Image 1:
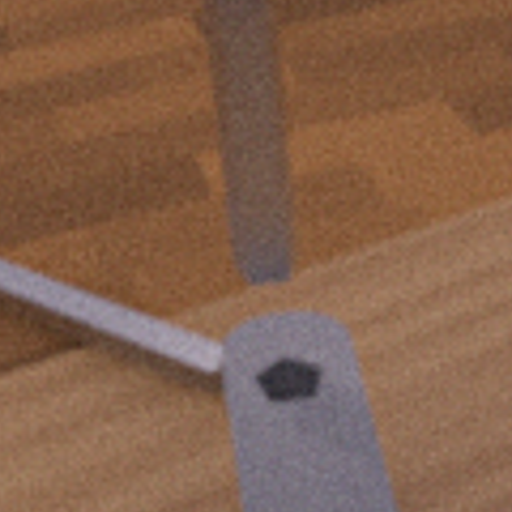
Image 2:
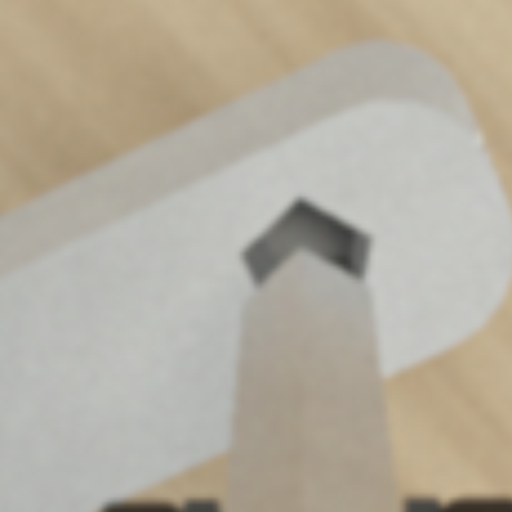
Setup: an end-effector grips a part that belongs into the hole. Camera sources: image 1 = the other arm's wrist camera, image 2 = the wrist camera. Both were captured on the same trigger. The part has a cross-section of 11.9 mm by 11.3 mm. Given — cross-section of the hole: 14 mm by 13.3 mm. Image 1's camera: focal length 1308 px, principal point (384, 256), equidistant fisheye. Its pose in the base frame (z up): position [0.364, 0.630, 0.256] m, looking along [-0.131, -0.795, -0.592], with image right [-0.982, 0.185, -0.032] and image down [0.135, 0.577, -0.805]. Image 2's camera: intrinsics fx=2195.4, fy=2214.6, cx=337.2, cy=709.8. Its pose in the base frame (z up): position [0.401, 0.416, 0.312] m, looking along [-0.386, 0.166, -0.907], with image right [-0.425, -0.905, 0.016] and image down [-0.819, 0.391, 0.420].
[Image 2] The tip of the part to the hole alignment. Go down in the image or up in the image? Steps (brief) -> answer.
Tip at (309, 315), hole at (309, 267)
Gap along the axis ≈ 27.2 mm
Pushed straight in, it lands at (308, 247)
Its miss has a component of 20.2 px up in the image
Scale that way ≈ 9.71 px/mm
Offset = 20.2 / 9.71 = 2.1 mm
Answer: Down
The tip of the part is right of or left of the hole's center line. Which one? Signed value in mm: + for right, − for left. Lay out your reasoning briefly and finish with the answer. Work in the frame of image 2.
Tip at (309, 315), hole at (309, 267)
Gap along the axis ≈ 27.2 mm
Pushed straight in, it lands at (308, 247)
Its miss has a component of 0.8 px left
Scale that way ≈ 9.69 px/mm
Offset = 0.8 / 9.69 = 0.1 mm
Answer: -0.1
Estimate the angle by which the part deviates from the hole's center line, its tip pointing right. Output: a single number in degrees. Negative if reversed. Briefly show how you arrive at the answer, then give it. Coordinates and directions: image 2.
Tip at (309, 315)
30 mm back along its center line: (311, 413)
If it were straight, that would be at (310, 414)
The difference has a component of 0.6 px right
At about 12.59 px/mm, that's 0.6 / 12.59 = 0.0 mm
Its back end leans asin(0.0 / 30) = 0° that way
Answer: 0
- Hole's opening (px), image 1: (289, 380)
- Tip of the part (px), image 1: (267, 267)
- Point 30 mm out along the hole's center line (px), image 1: (276, 256)
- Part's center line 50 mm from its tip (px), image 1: (242, 20)
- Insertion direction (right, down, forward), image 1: [0.03, 0.81, 0.59]
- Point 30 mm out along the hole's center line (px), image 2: (310, 346)
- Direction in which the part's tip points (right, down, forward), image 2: [-0.02, -0.42, 0.91]
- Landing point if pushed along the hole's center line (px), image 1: (279, 378)
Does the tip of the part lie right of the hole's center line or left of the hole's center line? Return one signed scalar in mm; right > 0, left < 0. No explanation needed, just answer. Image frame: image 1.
-2.0
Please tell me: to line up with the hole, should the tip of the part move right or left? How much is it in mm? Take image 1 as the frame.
Right, 2.0 mm
